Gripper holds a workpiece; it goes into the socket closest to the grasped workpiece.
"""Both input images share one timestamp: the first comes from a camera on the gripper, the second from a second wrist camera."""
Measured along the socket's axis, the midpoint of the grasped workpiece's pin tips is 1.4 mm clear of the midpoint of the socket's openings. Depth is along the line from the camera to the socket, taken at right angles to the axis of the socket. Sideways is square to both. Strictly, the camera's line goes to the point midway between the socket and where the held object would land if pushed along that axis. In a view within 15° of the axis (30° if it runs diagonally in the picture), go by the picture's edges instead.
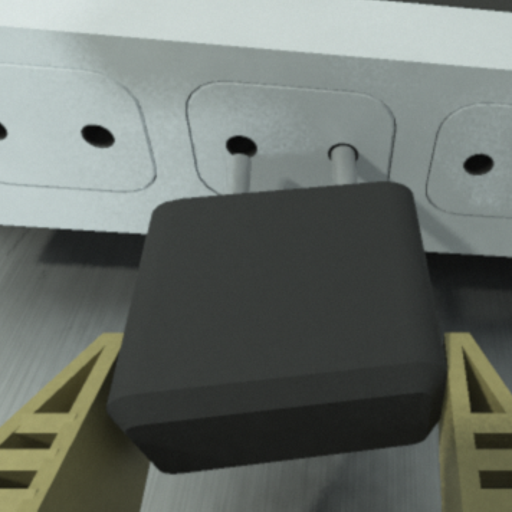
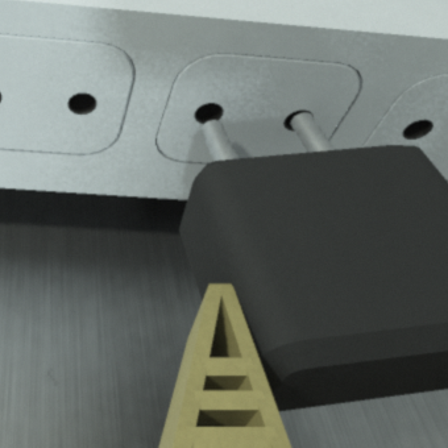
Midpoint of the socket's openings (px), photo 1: (292, 150)
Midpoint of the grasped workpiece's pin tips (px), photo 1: (291, 156)
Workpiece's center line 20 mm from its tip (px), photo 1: (291, 243)
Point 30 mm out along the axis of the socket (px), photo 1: (267, 286)
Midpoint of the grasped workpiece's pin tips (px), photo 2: (255, 122)
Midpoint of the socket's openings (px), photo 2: (253, 117)
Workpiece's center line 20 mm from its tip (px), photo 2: (299, 201)
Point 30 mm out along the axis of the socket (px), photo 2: (304, 241)
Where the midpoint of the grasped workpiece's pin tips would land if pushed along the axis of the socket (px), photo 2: (253, 117)
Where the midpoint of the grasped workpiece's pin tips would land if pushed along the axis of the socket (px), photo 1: (292, 151)

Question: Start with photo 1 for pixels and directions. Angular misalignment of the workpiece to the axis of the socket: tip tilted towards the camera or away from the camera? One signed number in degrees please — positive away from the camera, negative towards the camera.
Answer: 0

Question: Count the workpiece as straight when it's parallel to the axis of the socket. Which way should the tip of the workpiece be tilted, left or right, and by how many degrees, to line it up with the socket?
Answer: Right, 7 degrees

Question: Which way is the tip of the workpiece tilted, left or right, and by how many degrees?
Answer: Left, 7 degrees

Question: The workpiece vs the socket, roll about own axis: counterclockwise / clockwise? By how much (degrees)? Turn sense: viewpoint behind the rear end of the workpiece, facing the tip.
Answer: 6° counterclockwise

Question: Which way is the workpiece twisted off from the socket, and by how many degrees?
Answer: Counterclockwise, 6°

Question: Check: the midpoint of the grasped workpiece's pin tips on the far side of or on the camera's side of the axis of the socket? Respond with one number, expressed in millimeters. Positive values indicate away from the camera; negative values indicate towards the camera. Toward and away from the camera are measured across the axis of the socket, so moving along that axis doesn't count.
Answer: +0.1
